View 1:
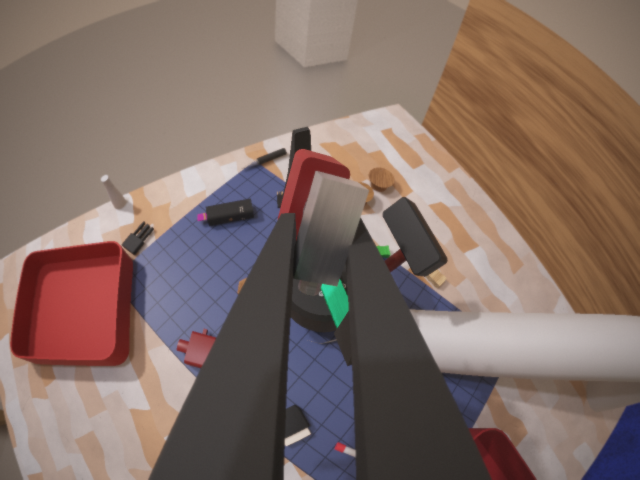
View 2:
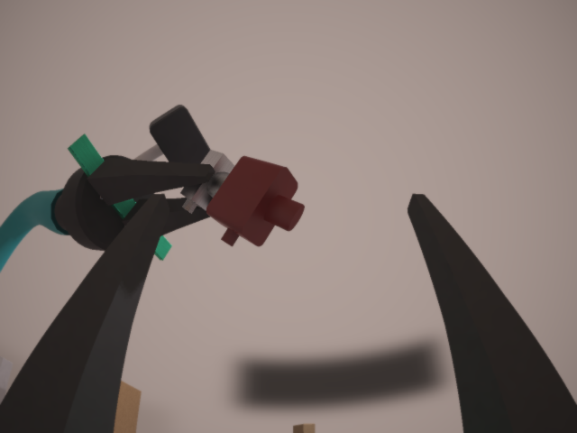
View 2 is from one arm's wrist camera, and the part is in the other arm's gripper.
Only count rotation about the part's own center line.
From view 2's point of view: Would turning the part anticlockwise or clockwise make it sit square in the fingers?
Clockwise
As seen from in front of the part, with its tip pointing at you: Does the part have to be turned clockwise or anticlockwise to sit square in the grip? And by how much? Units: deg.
16.2° clockwise
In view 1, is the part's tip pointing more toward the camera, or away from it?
Away
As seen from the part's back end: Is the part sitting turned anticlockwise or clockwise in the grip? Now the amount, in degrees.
16.2° clockwise
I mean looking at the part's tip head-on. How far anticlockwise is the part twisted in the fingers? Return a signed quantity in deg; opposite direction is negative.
+16.2
